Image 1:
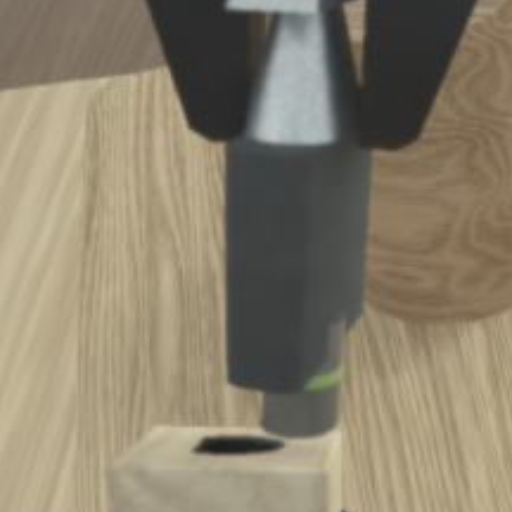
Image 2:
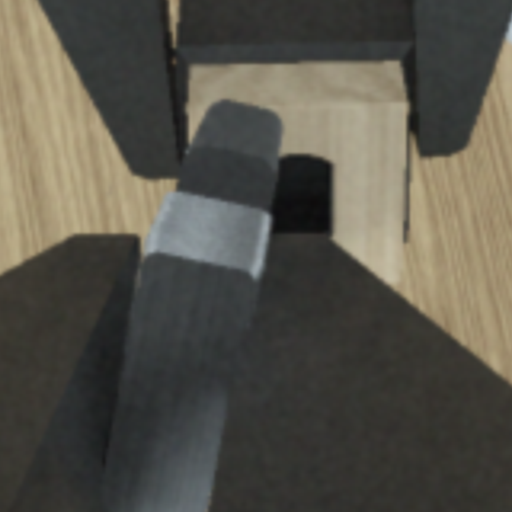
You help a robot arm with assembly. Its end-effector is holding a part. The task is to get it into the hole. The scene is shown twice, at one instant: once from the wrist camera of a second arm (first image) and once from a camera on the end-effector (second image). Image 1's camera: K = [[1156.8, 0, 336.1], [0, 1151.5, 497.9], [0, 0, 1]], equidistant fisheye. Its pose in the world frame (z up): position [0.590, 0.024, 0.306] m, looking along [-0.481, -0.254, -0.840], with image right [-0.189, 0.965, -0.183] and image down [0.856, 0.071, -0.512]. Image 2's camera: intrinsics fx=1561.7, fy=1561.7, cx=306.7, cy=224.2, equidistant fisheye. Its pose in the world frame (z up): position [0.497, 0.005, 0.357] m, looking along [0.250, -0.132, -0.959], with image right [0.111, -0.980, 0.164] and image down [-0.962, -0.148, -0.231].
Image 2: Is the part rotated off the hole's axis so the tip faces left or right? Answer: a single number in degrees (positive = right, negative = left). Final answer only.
2.9
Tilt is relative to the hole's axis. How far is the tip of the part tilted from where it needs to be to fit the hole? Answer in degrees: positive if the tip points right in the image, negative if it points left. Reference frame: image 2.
+2.9°
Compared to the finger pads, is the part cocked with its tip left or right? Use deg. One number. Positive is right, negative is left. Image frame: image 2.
0.0
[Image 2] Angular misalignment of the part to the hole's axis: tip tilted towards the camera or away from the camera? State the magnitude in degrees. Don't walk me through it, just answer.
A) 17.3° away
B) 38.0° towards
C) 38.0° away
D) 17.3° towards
A
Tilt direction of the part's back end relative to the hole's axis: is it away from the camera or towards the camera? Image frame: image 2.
towards
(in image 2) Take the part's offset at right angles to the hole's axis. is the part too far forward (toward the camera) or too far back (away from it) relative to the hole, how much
too far forward, 1.9 mm
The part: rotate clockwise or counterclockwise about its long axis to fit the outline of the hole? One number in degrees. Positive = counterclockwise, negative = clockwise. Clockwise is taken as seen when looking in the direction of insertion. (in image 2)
12.7
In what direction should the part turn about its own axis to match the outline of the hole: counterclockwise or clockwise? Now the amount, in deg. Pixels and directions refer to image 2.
counterclockwise, 12.7°
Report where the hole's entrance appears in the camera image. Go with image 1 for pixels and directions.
[231, 444]
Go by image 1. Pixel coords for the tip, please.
[296, 419]
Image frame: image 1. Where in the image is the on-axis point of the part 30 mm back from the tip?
[306, 98]
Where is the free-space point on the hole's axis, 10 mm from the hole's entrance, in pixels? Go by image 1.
[231, 340]
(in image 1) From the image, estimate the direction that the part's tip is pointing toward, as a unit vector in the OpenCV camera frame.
[-0.04, 0.86, 0.51]
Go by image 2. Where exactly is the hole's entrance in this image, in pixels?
[298, 200]
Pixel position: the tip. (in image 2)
[229, 200]
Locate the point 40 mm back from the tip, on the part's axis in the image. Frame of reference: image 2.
[187, 350]
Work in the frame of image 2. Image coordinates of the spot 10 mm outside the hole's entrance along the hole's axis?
[302, 260]
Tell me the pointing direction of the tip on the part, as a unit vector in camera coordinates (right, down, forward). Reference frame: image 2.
[0.02, -0.26, 0.97]
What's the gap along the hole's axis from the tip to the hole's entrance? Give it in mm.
2.9 mm
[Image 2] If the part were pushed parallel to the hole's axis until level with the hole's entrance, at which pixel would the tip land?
[229, 184]
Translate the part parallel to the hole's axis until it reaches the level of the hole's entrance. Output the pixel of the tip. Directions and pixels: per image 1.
[296, 450]
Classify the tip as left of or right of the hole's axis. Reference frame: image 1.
right
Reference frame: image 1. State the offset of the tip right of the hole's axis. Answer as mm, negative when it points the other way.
6.1
